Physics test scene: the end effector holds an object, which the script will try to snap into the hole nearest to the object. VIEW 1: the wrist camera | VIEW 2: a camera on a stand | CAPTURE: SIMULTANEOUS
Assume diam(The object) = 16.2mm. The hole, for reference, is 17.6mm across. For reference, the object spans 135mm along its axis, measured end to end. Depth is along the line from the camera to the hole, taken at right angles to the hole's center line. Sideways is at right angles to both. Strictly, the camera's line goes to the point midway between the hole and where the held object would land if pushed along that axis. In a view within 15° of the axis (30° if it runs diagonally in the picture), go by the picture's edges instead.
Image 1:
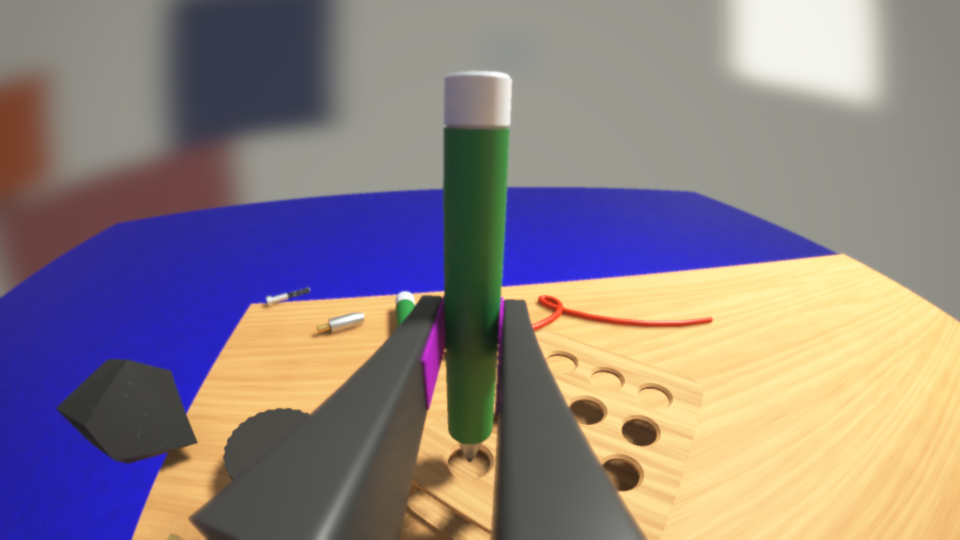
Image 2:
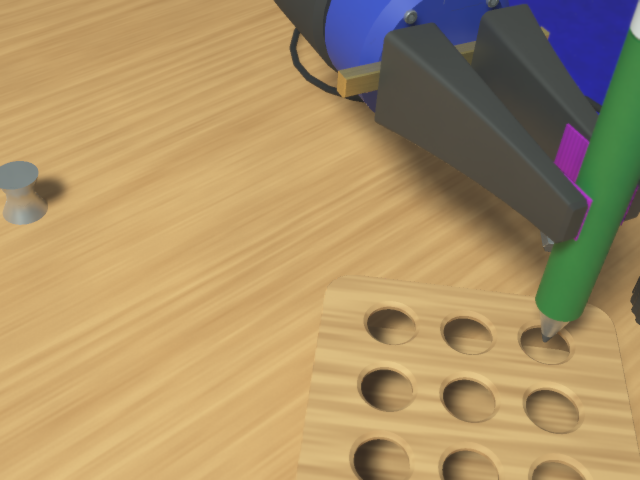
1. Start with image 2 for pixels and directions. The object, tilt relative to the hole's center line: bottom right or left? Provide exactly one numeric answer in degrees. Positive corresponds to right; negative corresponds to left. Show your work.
Bottom at (544, 340)
50 mm back along its center line: (583, 241)
If it were straight, that would be at (584, 240)
The difference has a component of 1.1 px left
At about 3.36 px/mm, that's 1.1 / 3.36 = 0.3 mm
Its rear end leans asin(0.3 / 50) = 0° that way
Final answer: 0

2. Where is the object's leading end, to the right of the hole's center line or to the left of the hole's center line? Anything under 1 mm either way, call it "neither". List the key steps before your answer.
Bottom at (544, 340), hole at (546, 341)
Gap along the axis ≈ 0.2 mm
Pushed straight in, it lands at (544, 341)
Its miss has a component of 1.8 px left
Scale that way ≈ 2.94 px/mm
Offset = 1.8 / 2.94 = 0.6 mm
Final answer: neither

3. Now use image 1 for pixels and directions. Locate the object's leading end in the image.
(469, 461)

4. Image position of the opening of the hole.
(468, 460)

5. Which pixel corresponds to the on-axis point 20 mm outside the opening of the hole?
(468, 428)

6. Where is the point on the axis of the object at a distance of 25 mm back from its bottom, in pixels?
(470, 419)

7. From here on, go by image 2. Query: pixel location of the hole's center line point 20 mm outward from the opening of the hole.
(561, 304)

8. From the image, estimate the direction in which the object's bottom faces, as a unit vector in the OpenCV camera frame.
[-0.04, 0.71, 0.70]

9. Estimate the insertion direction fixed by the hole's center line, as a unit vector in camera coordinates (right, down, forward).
[-0.05, 0.71, 0.70]

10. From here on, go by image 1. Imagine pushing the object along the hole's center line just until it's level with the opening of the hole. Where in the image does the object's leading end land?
(469, 461)

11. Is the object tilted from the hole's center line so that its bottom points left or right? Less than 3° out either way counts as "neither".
neither

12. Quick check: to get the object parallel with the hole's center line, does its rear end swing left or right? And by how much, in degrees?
1° left
